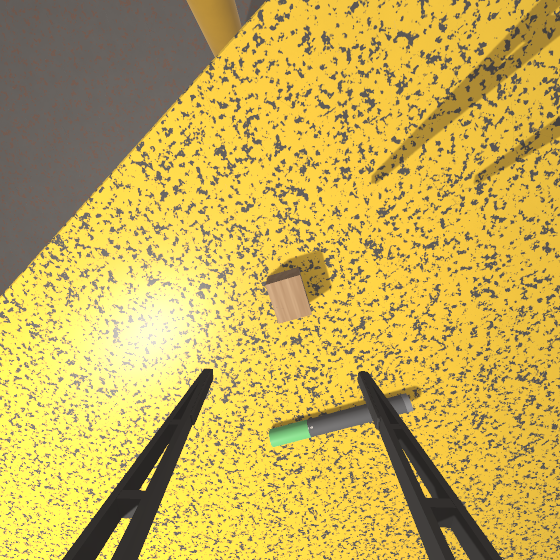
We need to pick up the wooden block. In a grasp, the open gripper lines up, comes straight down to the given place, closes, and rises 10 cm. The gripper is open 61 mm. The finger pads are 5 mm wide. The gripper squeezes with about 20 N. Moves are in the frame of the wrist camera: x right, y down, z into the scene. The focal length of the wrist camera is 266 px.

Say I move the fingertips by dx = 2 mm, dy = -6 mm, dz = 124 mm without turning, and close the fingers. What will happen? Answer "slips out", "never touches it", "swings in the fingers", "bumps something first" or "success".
never touches it
